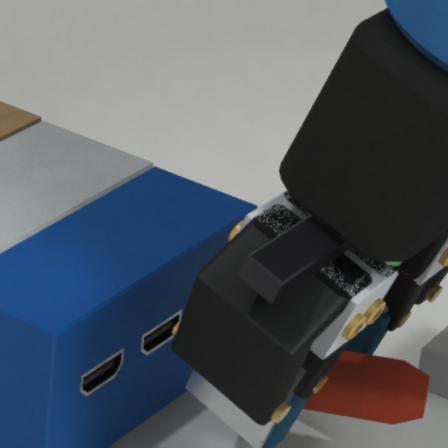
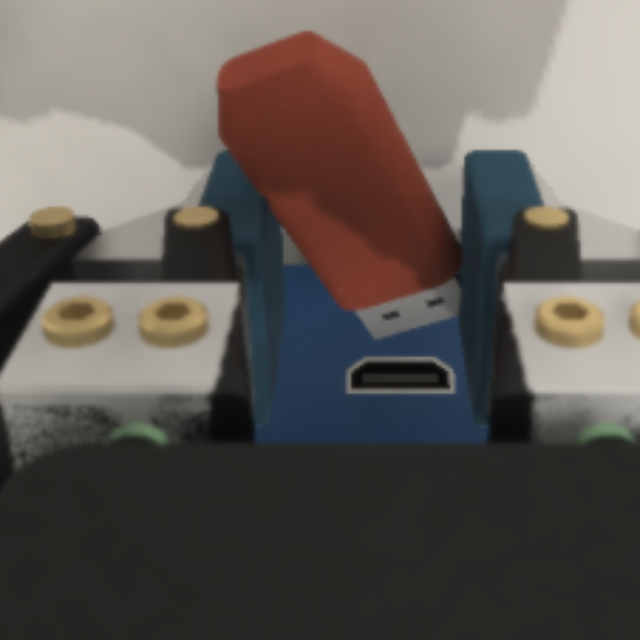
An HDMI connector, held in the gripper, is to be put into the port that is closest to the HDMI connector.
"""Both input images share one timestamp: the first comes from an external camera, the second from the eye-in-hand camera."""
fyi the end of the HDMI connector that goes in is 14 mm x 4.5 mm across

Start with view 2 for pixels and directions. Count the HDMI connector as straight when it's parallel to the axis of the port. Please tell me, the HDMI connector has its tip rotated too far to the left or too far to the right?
Too far to the right.

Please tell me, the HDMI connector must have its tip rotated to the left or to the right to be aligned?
To the left.

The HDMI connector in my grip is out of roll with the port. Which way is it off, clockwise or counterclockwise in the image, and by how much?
Counterclockwise, by 3°.

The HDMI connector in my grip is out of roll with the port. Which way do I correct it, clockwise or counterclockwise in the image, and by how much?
Clockwise, by 3°.

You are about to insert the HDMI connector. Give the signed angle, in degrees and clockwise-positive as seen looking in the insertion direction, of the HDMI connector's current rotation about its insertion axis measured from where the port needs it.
-3°

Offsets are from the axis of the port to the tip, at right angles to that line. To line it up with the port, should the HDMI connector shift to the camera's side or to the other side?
the other side

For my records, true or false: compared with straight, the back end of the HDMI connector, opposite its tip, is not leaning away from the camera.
True

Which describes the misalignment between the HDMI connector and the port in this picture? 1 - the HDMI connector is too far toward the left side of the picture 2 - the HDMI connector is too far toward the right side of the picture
2
